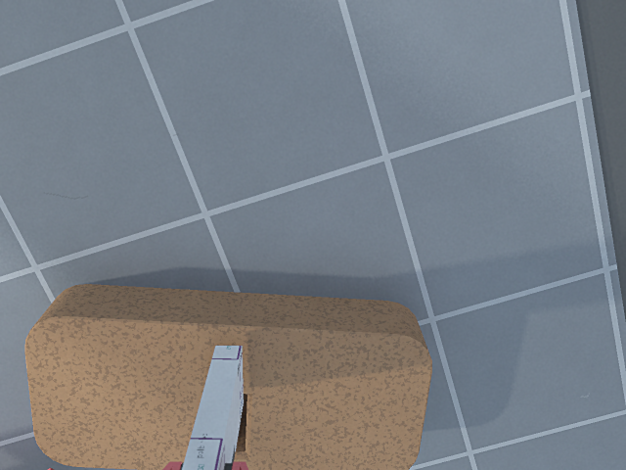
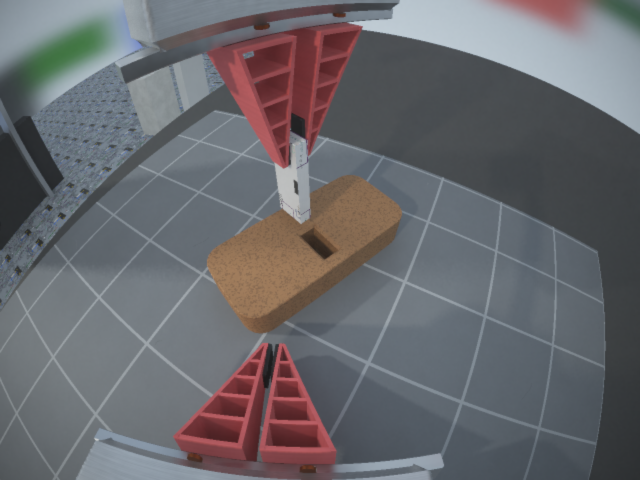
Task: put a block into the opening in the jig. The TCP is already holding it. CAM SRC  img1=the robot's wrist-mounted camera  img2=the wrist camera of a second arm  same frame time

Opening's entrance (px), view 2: (319, 241)
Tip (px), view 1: (229, 374)
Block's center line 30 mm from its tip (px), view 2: (291, 170)
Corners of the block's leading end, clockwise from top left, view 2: (280, 207), (290, 201), (310, 217), (300, 224)
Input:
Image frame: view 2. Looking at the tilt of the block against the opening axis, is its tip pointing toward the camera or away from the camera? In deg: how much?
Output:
0°
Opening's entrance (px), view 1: (229, 426)
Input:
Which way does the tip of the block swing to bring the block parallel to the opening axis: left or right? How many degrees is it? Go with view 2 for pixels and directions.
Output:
Left, 1°
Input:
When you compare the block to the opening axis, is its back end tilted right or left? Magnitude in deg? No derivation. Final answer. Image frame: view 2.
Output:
Left, 1°
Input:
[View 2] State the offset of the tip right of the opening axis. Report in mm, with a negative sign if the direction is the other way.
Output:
-12.6
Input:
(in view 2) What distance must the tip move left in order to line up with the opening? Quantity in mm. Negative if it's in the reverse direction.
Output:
-12.6
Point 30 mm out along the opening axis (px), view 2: (319, 201)
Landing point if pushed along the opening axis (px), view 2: (295, 218)
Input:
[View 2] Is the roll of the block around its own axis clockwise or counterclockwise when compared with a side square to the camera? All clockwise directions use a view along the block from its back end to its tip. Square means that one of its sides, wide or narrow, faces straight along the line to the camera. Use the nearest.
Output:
Counterclockwise
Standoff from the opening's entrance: 5.2 mm
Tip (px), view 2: (295, 212)
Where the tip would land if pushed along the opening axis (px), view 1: (231, 363)
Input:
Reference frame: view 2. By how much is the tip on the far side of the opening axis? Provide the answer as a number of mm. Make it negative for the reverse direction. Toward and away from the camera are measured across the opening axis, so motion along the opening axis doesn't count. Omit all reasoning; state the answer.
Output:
17.3
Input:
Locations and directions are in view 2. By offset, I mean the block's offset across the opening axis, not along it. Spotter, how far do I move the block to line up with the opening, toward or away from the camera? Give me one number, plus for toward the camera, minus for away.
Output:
+17.3 mm
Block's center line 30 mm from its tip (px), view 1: (214, 447)
